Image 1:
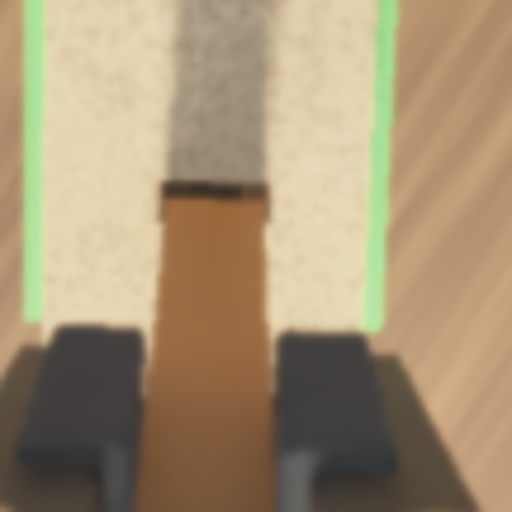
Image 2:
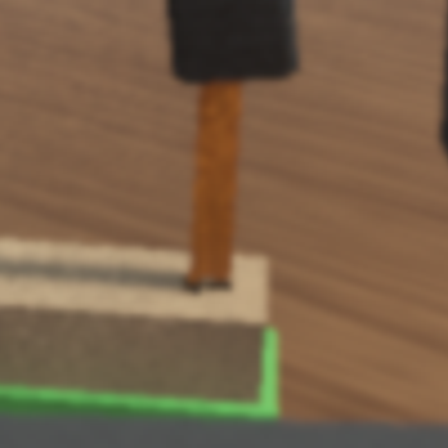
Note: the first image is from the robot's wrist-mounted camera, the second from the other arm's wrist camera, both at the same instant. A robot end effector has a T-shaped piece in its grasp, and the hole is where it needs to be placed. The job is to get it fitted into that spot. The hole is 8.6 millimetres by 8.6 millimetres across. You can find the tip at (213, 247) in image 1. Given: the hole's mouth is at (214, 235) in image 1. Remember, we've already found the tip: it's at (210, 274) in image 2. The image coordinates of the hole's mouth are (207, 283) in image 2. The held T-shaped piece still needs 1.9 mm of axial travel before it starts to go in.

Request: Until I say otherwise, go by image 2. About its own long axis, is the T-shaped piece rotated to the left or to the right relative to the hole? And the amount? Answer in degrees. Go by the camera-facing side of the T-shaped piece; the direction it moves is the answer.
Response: 0°

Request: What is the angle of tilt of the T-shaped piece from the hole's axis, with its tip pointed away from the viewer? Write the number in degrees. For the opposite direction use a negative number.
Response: 0
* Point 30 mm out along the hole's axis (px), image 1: (210, 377)
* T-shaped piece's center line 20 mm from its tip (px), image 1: (210, 339)
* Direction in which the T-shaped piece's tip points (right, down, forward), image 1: [0.00, -0.31, 0.95]
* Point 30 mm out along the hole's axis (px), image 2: (216, 127)
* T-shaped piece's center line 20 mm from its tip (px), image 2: (216, 170)
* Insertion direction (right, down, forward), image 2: [-0.04, 0.98, 0.21]
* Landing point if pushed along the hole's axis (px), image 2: (209, 283)
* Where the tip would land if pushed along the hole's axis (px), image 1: (213, 240)
